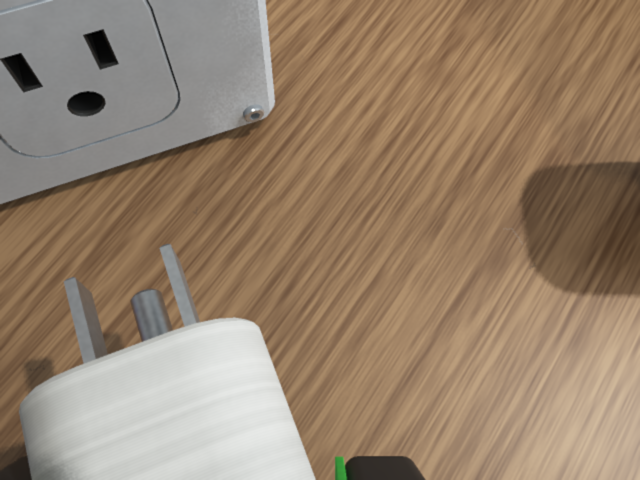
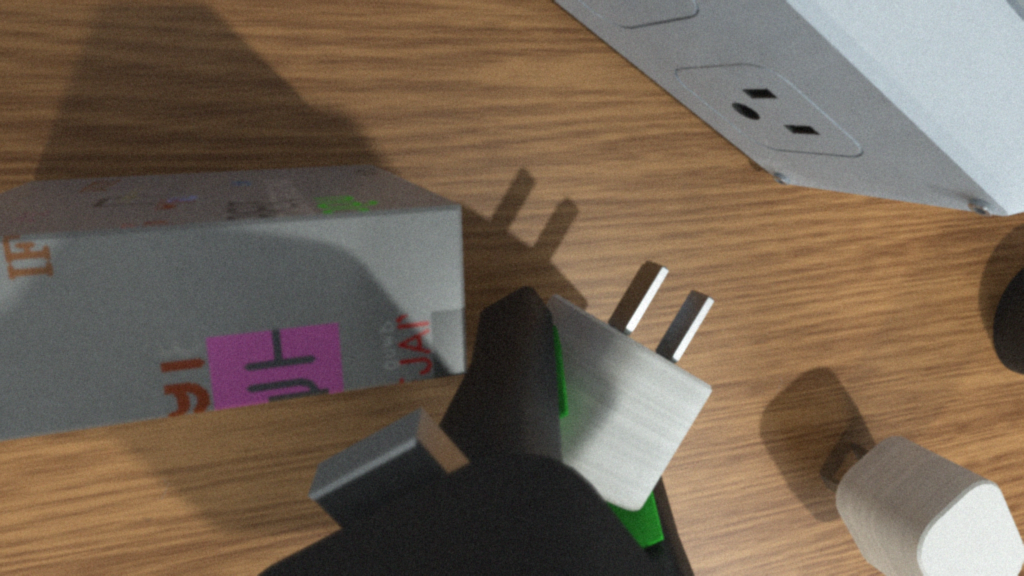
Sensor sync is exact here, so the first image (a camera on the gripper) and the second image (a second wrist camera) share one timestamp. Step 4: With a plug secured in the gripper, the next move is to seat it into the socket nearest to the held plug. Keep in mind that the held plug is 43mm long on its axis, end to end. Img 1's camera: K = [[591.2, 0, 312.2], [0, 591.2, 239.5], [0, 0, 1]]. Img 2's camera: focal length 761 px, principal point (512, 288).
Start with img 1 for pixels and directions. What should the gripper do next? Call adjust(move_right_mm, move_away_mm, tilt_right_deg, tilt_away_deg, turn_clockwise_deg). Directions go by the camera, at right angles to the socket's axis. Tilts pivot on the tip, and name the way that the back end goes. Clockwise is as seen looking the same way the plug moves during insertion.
adjust(-0.4, -0.2, 0, 0, 0)
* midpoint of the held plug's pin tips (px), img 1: (134, 281)
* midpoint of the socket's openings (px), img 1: (74, 82)
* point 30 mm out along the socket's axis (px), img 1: (118, 234)
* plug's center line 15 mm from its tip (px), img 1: (163, 379)
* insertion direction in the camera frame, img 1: [-0.37, -0.85, 0.38]
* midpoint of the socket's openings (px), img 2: (763, 111)
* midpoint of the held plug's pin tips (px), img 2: (667, 273)
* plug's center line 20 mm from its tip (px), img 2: (616, 358)
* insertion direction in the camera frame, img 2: [0.51, -0.86, -0.02]
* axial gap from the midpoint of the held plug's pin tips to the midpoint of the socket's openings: 37.9 mm
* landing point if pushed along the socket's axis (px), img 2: (764, 112)
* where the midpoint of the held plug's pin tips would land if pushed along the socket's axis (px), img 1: (76, 82)
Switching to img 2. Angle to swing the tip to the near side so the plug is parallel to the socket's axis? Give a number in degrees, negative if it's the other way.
0
